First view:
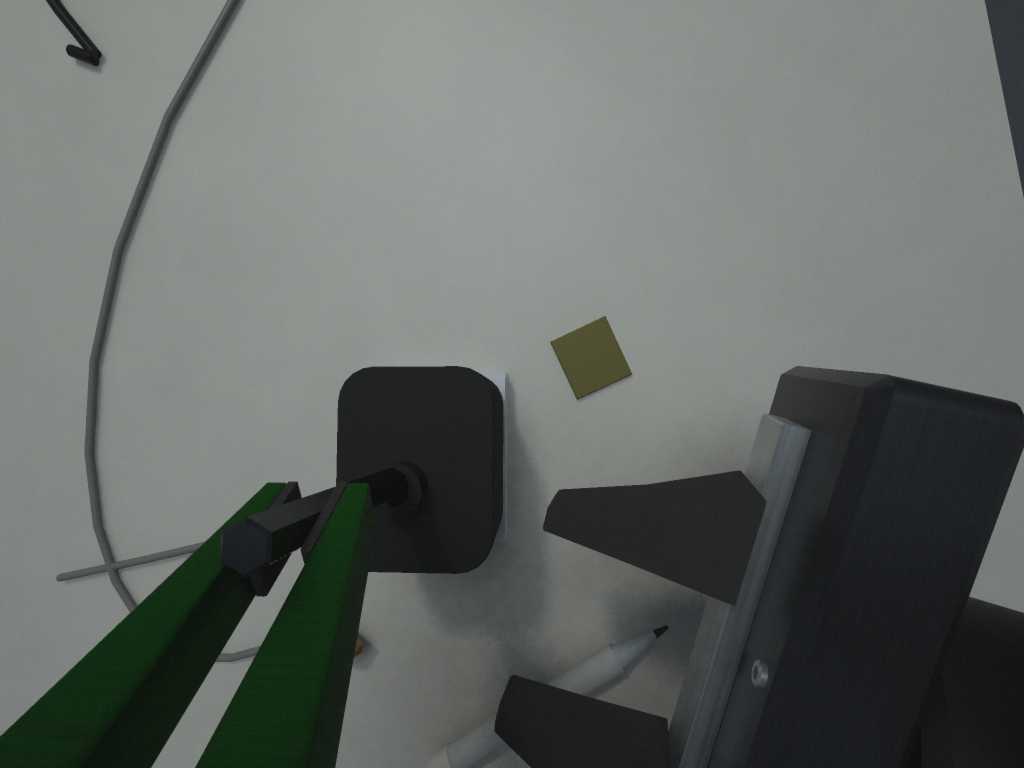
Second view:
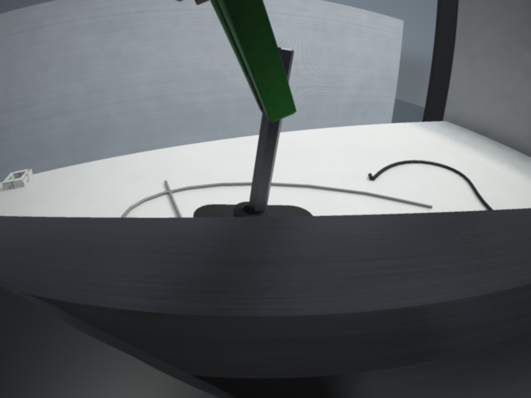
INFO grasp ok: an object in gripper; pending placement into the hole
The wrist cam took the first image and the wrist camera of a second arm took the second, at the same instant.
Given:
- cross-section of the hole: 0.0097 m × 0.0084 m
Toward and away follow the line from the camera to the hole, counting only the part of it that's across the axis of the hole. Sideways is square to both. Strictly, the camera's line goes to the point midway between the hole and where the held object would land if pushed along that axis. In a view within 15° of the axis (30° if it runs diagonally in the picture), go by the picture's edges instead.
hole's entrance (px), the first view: (394, 491)
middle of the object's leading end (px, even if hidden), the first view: (393, 482)
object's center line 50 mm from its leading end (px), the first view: (316, 516)
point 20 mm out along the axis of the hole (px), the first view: (371, 504)
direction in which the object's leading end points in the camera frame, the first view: [0.06, 0.07, 1.00]
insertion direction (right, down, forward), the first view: [0.06, 0.06, 1.00]
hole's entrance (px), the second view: (251, 209)
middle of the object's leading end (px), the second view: (257, 207)
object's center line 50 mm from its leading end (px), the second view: (274, 103)
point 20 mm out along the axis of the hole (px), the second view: (256, 171)
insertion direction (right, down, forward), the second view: [-0.14, 0.88, 0.46]
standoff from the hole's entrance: 1 mm
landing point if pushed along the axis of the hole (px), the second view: (257, 210)
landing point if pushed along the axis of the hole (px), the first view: (394, 481)
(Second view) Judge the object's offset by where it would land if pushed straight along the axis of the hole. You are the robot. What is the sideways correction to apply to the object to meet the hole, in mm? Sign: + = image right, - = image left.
-3 mm
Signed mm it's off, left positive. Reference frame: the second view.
-3 mm
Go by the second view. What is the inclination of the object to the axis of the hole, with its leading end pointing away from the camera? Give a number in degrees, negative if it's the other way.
-1
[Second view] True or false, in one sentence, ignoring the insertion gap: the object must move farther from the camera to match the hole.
False, it must not move farther from the camera.
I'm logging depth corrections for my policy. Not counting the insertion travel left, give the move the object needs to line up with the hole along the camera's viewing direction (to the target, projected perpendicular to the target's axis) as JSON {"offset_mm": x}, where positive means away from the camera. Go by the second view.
{"offset_mm": -1}
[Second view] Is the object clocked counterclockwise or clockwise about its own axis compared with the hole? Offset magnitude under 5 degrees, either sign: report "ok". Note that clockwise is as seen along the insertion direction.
ok
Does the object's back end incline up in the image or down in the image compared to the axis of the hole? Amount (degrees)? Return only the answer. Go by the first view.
up, 1 degree
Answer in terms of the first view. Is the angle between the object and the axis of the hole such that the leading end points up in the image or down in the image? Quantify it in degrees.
down, 1 degree
